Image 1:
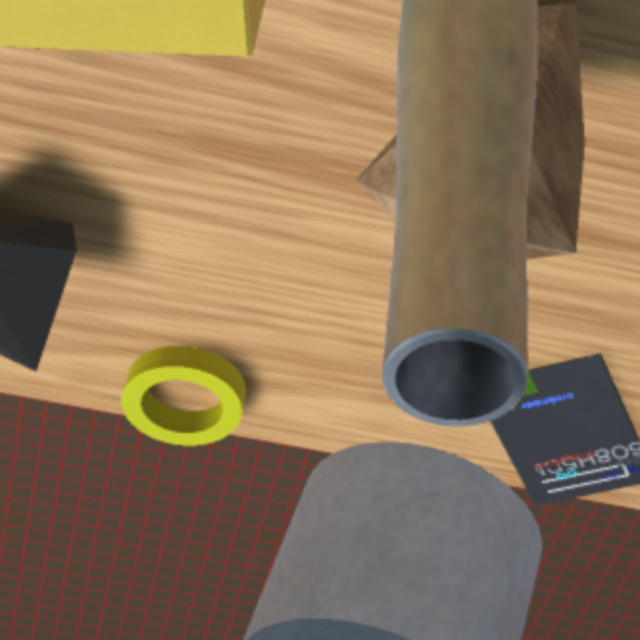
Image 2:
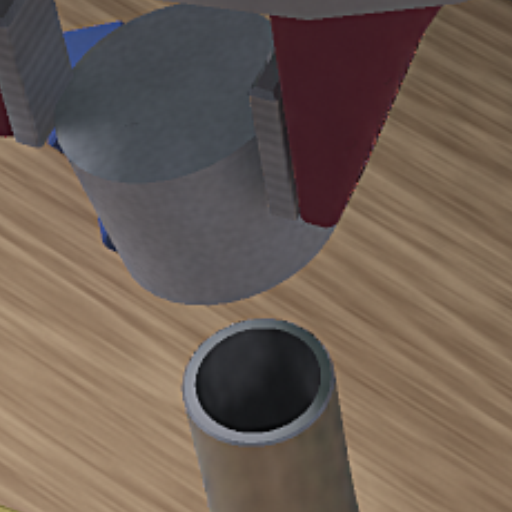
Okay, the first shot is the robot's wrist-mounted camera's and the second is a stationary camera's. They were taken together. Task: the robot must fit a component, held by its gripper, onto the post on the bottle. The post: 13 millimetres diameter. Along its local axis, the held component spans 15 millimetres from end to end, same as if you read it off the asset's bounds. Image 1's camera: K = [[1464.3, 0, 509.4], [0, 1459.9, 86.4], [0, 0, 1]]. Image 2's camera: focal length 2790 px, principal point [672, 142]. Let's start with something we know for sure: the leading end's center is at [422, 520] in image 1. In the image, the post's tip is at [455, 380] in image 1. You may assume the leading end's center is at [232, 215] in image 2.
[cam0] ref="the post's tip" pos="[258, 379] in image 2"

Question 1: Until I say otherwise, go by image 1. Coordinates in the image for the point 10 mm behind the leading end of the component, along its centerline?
[386, 634]

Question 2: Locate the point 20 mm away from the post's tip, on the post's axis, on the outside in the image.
[447, 578]

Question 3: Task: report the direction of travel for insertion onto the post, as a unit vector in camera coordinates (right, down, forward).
[0.00, -0.61, 0.79]

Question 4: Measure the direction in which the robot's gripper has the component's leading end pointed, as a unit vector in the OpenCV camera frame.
[0.21, -0.59, 0.78]

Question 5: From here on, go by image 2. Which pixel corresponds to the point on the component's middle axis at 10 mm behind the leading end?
[193, 134]

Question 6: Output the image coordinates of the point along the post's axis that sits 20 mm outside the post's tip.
[230, 242]

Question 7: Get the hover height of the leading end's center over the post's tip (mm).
17.6

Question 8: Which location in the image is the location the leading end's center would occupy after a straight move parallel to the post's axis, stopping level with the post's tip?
[256, 336]

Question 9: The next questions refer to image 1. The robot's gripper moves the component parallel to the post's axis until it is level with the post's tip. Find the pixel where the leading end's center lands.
[432, 349]

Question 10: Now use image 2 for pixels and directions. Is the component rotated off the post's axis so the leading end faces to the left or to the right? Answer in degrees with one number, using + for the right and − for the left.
10

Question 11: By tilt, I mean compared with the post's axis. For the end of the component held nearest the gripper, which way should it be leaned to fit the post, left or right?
right

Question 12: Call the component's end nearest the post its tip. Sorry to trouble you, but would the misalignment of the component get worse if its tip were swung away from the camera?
No

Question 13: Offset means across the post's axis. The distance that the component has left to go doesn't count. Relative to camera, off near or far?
Far

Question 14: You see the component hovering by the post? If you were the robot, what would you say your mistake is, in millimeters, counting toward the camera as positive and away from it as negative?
-4.4 mm
